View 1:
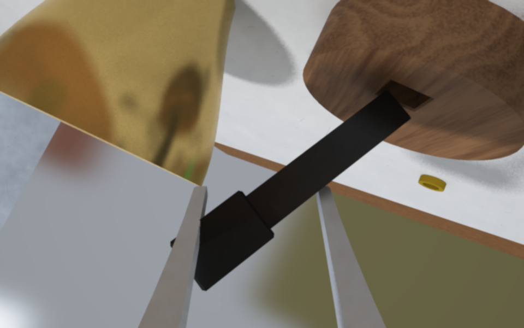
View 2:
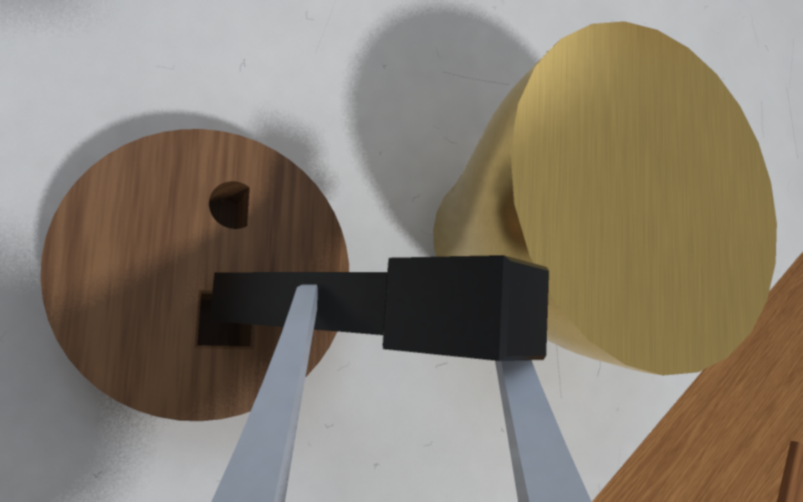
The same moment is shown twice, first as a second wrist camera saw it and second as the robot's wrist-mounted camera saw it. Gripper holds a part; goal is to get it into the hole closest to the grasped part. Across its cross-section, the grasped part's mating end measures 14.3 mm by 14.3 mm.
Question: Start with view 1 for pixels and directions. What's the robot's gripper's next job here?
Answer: Swing the part's rear end 26 deg right and 11 deg away from the camera, pivoting on its tip. Shift the part 1.6 mm right and 6.3 mm toward the camera. Then guide it straight in.
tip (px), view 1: (392, 109)
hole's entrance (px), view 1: (402, 96)
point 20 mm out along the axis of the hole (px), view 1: (382, 143)
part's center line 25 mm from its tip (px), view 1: (345, 145)
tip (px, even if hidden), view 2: (230, 298)
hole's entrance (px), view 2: (226, 319)
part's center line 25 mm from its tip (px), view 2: (285, 300)
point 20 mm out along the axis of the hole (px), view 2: (237, 316)
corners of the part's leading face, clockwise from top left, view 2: (214, 275), (249, 279), (245, 319), (210, 318)
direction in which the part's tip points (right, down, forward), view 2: [-0.79, 0.02, 0.61]
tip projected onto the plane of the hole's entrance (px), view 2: (228, 299)
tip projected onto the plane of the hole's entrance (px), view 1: (396, 101)
